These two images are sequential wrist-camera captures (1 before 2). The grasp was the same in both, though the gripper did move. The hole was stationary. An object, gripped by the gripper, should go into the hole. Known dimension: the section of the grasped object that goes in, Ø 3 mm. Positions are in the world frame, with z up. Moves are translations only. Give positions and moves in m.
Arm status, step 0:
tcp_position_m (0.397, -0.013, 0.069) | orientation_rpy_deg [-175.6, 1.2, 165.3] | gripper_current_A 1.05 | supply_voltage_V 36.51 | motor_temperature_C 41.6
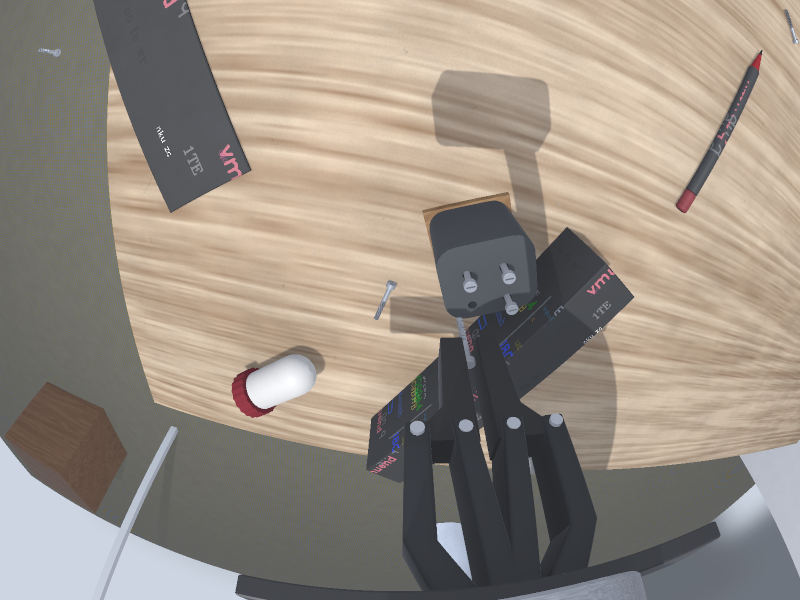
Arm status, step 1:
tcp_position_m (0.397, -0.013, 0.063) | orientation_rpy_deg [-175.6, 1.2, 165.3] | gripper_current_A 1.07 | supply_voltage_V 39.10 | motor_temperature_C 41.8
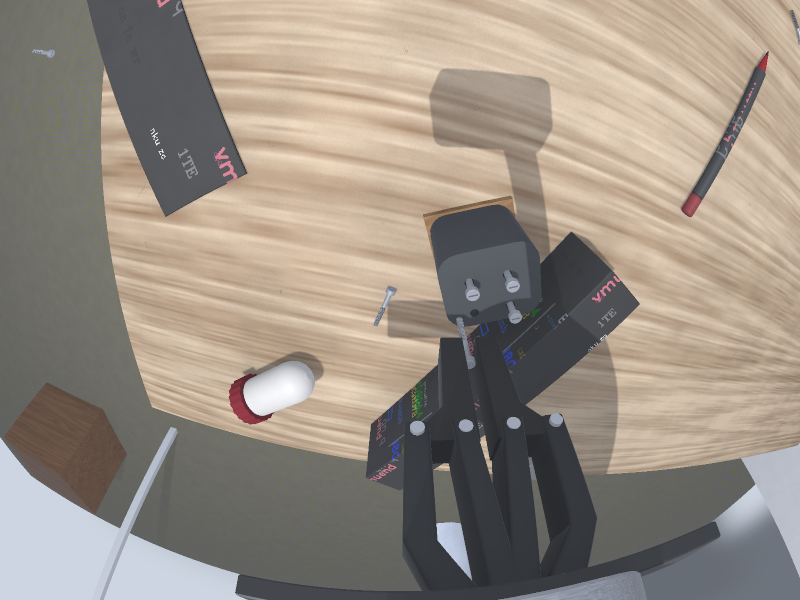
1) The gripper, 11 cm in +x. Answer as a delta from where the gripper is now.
(0.110, 0.000, 0.000)
